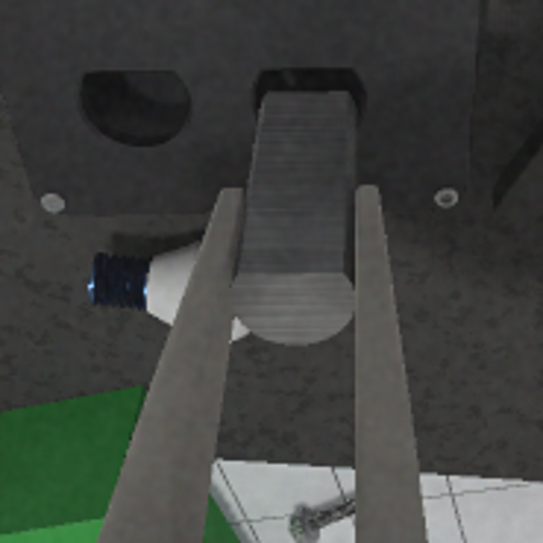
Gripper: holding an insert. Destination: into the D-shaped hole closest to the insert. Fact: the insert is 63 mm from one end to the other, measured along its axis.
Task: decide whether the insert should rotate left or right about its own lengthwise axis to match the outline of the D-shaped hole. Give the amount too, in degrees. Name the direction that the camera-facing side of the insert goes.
0°

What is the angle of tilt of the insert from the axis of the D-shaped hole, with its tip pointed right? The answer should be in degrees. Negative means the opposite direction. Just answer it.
0
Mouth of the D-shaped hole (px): (308, 101)
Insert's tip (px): (308, 116)
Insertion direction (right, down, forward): [0.00, -0.62, 0.78]
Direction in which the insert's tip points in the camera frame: [0.01, -0.62, 0.78]
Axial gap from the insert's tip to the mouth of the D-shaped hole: 0.46 cm
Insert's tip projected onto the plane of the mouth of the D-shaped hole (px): (309, 105)
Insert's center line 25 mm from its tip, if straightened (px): (303, 177)
